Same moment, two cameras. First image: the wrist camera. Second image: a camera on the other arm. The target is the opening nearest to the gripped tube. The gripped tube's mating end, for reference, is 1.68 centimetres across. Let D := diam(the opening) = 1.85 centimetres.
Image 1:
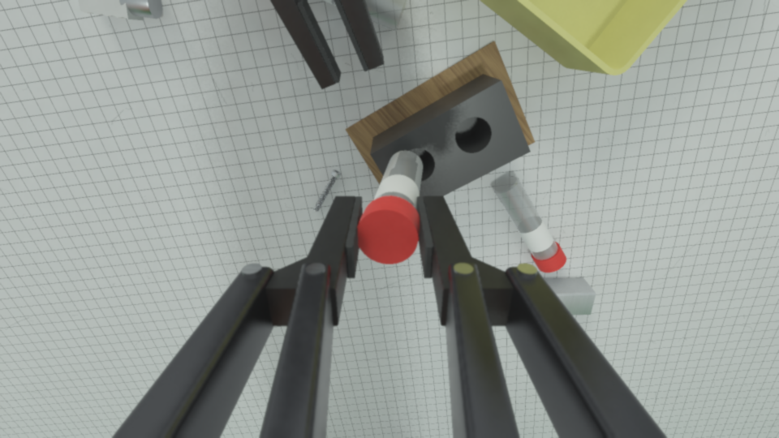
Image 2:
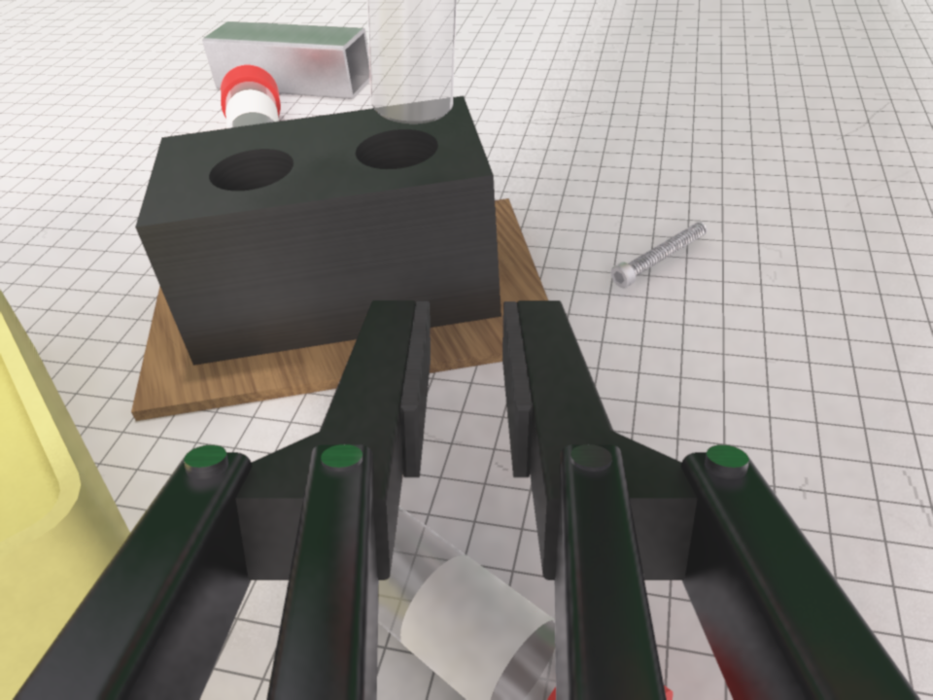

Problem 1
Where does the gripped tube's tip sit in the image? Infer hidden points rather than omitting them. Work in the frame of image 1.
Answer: [405, 166]
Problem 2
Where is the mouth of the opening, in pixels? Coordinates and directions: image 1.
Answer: [417, 165]
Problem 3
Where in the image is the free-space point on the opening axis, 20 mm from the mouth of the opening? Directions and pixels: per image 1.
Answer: [420, 178]
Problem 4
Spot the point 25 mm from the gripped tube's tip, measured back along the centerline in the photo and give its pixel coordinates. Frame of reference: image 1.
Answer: [400, 185]
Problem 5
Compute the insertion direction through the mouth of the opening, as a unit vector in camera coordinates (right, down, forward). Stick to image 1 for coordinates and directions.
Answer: [0.00, -0.44, 0.90]
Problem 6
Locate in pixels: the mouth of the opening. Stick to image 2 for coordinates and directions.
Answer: [396, 148]
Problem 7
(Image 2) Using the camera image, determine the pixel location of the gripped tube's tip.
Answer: [411, 106]
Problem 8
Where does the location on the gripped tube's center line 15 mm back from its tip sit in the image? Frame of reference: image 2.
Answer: [412, 32]
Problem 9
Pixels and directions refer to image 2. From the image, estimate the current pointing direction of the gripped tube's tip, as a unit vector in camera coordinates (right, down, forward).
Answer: [-0.05, 0.72, 0.69]
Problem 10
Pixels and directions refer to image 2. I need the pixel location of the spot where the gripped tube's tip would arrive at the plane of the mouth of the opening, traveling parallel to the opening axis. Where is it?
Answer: [418, 159]
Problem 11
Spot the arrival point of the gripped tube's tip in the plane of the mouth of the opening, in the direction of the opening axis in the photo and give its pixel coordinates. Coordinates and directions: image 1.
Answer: [404, 159]
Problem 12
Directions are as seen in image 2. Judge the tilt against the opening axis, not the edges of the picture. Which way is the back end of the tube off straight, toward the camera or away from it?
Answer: Toward the camera, by 2.6°.
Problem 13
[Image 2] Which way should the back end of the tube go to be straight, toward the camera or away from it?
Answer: Away from the camera, by 2.6°.
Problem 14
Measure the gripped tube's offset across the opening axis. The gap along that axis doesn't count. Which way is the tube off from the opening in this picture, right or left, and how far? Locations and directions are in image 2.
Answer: Right, 4.4 mm
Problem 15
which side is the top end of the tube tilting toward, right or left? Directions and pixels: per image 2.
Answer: right
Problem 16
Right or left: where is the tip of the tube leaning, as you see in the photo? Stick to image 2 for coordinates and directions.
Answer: left
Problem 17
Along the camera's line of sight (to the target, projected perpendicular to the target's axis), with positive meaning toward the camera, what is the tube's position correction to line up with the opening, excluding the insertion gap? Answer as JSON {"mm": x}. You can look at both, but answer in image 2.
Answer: {"mm": -6.1}
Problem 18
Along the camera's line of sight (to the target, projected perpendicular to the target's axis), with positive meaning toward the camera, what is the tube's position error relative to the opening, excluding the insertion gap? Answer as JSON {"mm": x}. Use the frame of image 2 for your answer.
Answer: {"mm": 6.1}
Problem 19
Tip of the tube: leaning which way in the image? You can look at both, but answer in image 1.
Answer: Right
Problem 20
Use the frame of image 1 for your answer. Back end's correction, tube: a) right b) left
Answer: a
